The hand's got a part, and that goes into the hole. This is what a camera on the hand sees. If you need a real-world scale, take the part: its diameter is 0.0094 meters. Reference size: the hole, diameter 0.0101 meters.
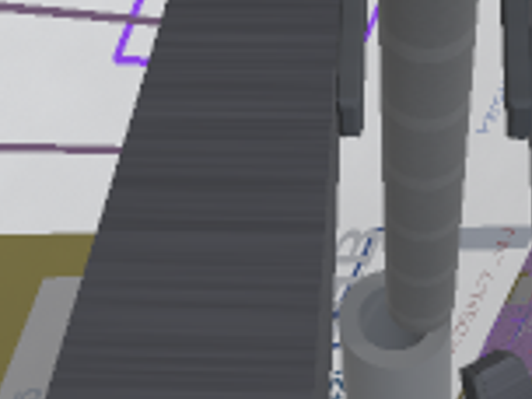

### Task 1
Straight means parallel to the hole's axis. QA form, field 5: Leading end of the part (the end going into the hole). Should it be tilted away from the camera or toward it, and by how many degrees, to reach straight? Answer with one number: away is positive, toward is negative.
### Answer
-12.0°
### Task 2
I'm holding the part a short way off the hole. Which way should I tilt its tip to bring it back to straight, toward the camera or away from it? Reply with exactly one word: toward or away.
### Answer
toward
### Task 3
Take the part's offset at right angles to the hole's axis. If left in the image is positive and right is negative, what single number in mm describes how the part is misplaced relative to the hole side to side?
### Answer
-4 mm
